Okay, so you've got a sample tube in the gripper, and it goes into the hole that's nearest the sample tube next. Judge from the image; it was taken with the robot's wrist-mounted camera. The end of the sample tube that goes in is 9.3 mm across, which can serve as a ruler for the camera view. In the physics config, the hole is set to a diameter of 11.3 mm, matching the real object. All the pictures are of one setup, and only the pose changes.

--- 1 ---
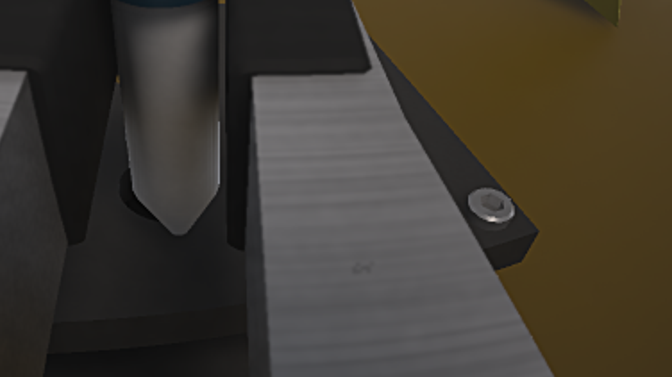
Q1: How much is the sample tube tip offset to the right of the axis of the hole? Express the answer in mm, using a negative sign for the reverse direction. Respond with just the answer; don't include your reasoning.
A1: 2.3
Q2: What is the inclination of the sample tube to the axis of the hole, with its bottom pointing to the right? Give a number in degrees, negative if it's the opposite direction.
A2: 7
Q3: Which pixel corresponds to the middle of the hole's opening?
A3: (164, 189)
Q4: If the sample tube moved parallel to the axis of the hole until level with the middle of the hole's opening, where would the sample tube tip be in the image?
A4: (178, 229)

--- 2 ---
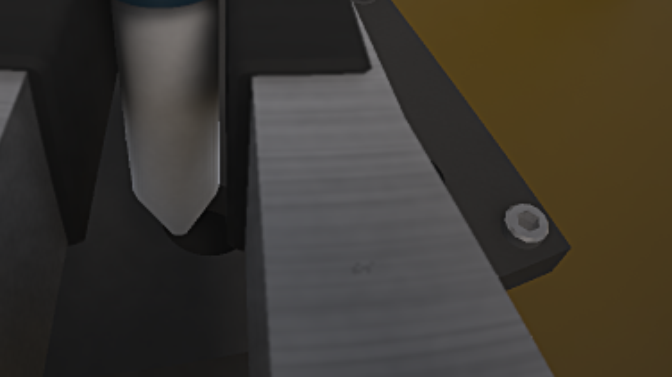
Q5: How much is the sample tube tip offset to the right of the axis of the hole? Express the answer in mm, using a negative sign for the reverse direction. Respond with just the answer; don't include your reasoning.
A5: -3.1
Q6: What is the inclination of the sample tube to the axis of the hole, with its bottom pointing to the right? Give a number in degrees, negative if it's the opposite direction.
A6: 7
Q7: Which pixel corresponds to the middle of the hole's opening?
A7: (207, 217)
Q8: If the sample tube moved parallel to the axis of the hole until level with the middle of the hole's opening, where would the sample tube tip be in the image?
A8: (177, 242)

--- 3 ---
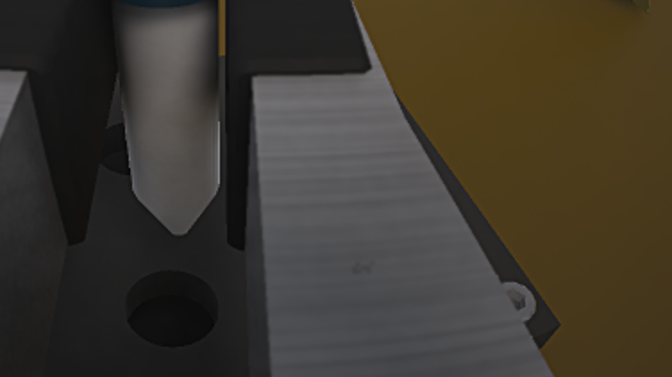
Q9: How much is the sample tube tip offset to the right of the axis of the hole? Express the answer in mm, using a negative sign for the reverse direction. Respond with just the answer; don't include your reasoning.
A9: 0.5
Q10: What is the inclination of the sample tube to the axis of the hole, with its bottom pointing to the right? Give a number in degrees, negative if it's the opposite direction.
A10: 4
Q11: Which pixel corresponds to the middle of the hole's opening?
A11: (171, 307)
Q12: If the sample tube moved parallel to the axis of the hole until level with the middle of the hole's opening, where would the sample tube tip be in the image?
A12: (177, 271)

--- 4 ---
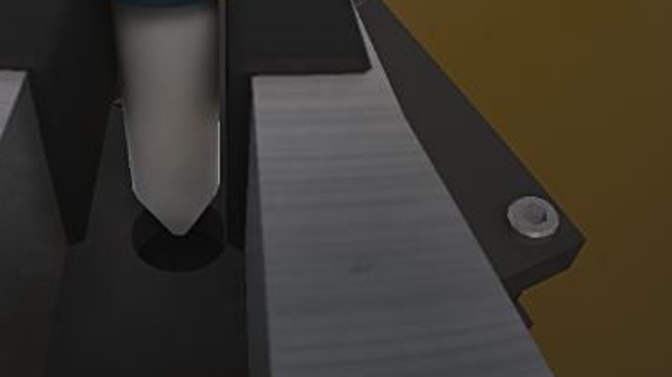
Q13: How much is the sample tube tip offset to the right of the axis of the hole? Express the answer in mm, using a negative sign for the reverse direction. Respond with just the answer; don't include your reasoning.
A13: 0.0
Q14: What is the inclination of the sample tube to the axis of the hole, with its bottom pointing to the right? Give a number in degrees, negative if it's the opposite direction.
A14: 0
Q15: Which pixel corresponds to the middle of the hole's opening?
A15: (179, 233)
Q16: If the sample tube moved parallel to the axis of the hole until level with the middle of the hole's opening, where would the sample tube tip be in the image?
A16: (179, 233)

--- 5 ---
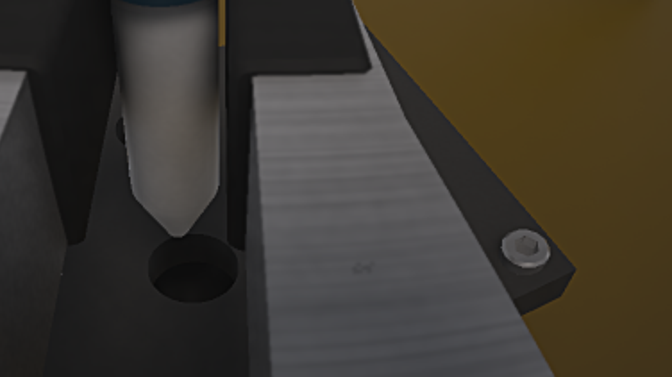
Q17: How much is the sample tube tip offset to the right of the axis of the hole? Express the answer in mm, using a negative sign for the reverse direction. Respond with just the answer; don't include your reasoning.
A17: -1.5
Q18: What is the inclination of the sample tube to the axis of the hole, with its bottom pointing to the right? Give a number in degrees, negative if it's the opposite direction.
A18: 0
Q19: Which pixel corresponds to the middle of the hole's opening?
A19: (193, 267)
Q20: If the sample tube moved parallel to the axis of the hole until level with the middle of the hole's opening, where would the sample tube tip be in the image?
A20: (180, 271)

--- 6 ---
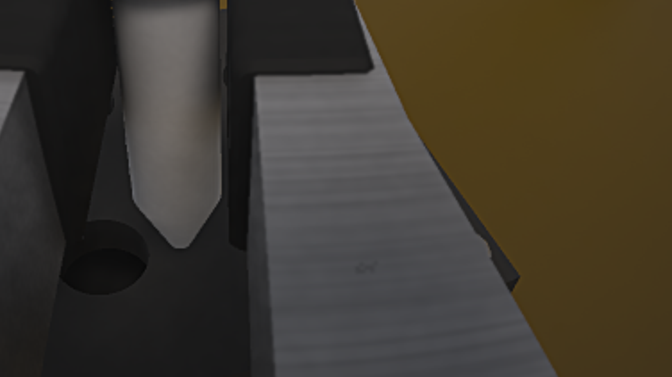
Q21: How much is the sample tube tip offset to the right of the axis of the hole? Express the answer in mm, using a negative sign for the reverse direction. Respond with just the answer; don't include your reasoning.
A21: 9.3
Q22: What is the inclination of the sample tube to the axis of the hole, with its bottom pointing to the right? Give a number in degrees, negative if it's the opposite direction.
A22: 0
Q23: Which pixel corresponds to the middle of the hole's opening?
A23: (101, 255)
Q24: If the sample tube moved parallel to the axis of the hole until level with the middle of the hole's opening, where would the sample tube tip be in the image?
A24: (181, 260)

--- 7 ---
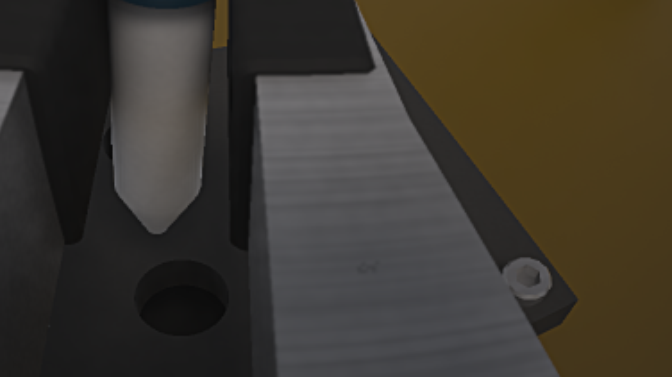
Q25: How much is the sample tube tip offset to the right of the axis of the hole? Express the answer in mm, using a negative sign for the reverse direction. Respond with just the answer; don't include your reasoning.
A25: -2.1
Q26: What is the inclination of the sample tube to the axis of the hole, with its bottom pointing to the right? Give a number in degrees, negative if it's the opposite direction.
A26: -4
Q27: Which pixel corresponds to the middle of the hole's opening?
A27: (181, 296)
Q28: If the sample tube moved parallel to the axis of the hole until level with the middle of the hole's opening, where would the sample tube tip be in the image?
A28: (161, 266)

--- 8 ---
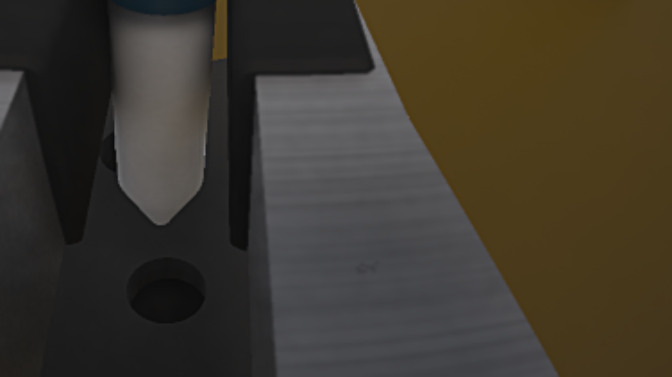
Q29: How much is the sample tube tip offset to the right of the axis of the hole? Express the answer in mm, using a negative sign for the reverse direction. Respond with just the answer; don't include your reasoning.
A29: 0.3
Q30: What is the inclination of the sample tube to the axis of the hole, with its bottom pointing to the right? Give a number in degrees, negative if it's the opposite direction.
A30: -3
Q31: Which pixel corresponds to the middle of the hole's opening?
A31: (166, 289)
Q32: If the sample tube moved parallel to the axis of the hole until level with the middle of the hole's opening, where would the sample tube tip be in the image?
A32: (169, 298)
